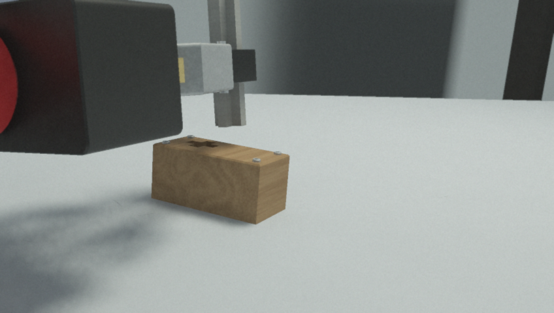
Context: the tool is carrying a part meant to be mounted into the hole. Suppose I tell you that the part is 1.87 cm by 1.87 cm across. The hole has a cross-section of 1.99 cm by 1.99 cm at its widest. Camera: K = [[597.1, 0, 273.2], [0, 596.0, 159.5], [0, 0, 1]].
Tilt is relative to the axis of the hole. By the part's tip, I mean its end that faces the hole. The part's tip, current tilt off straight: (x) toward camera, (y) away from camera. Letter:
x
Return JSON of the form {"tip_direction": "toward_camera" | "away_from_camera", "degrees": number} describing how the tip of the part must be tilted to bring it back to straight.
{"tip_direction": "away_from_camera", "degrees": 4}
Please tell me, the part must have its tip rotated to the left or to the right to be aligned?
To the left.
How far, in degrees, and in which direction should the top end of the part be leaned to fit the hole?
7° to the right
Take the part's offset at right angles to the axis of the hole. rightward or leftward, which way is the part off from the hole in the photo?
rightward
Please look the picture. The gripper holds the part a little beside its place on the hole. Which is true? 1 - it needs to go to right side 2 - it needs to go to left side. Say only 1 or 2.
2
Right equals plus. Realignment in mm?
-16.5 mm
